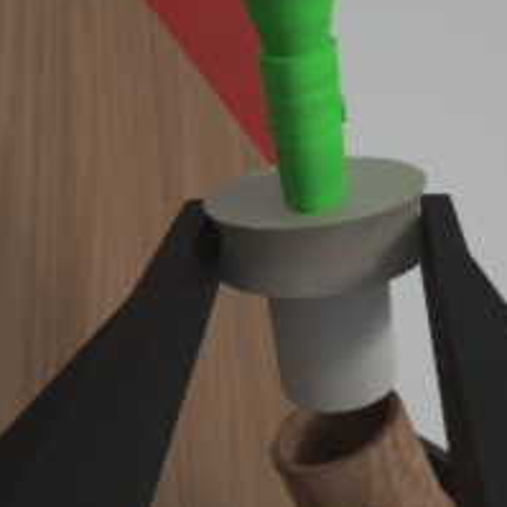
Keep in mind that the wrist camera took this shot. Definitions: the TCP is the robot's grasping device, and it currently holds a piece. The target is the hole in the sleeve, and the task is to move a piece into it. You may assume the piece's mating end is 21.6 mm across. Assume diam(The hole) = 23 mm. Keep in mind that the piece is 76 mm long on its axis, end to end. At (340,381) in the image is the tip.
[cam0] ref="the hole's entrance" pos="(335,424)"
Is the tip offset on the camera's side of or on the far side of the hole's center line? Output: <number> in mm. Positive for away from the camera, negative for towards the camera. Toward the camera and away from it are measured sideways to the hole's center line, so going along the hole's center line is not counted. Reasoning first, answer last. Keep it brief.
Tip at (340,381), hole at (335,424)
Gap along the axis ≈ 10.1 mm
Pushed straight in, it lands at (359,424)
Its miss has a component of 10.3 px towards the camera
Scale that way ≈ 2.8 px/mm
Offset = 10.3 / 2.8 = 3.7 mm
So: -3.7

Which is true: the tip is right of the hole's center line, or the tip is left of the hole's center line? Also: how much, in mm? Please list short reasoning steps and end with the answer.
Tip at (340,381), hole at (335,424)
Gap along the axis ≈ 10.1 mm
Pushed straight in, it lands at (359,424)
Its miss has a component of 22.4 px right
Scale that way ≈ 5.28 px/mm
Offset = 22.4 / 5.28 = 4.2 mm
So: right, 4.2 mm

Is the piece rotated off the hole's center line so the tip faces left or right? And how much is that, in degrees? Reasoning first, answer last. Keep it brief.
Tip at (340,381)
50 mm back along its center line: (306,115)
If it were straight, that would be at (227,135)
The difference has a component of 79.1 px right
At about 6.14 px/mm, that's 79.1 / 6.14 = 12.9 mm
Its rear end leans asin(12.9 / 50) = 15° that way, so its tip points left
So: left, 15°

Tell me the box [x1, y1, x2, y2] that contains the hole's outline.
[280, 387, 391, 465]

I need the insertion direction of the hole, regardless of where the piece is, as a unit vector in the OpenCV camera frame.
[0.35, 0.86, 0.37]

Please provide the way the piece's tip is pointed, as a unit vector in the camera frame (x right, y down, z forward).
[0.10, 0.92, 0.37]

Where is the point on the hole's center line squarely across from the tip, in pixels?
(315,382)

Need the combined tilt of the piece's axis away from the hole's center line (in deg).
15°

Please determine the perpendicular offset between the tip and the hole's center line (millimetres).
5.6 mm
